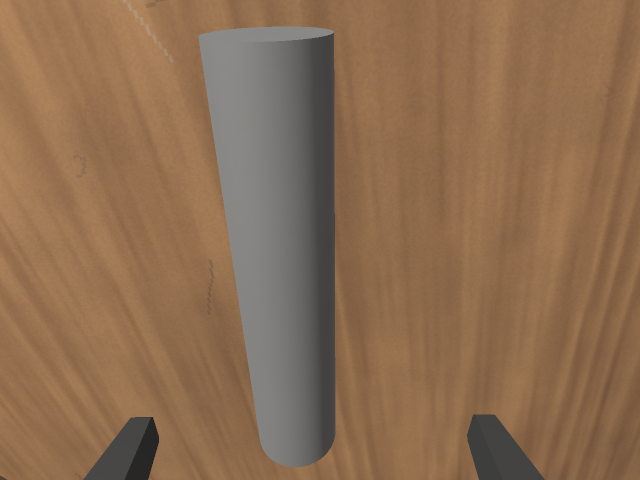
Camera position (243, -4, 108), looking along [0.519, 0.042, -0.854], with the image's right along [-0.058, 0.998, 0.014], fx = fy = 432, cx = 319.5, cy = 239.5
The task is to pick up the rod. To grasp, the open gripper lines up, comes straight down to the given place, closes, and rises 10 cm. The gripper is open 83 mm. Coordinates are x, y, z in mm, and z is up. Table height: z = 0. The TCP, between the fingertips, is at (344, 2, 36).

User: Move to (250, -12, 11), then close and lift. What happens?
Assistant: It's held firmly, and lifts cleanly.

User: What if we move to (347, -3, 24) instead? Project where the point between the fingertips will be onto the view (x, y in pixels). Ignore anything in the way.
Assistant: (297, 396)

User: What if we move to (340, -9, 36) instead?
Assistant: (273, 415)

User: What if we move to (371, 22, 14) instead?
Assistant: (368, 420)

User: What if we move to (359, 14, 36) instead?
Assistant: (355, 460)

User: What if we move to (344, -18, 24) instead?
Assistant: (244, 385)

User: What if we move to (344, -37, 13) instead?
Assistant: (189, 356)
